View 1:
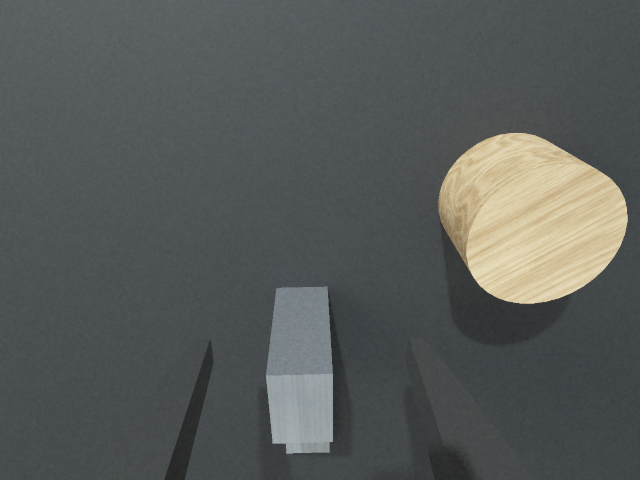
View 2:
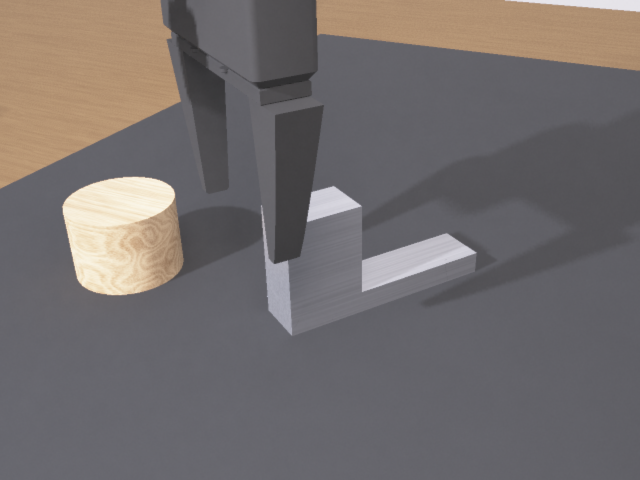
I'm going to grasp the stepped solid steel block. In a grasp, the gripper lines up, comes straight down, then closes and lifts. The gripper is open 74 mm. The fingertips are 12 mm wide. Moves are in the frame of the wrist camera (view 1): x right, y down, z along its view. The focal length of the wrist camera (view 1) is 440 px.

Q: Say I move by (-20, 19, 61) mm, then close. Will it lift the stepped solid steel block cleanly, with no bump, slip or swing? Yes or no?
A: Yes
